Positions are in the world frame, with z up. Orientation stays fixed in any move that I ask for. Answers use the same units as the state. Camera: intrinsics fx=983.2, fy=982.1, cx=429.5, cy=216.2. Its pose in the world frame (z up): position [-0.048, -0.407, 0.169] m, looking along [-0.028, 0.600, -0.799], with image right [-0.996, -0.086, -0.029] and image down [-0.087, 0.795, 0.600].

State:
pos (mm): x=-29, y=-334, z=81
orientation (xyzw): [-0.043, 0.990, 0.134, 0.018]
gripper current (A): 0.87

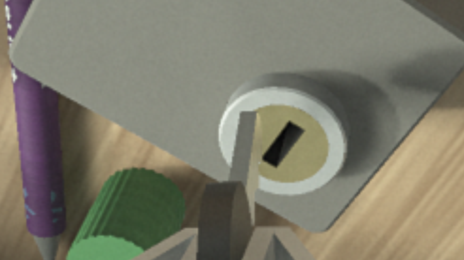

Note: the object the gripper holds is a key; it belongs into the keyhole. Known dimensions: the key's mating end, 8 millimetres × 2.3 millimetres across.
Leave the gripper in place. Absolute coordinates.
x=-29, y=-334, z=81

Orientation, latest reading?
[-0.043, 0.990, 0.134, 0.018]

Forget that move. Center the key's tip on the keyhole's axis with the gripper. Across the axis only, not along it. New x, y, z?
x=-32, y=-327, z=81
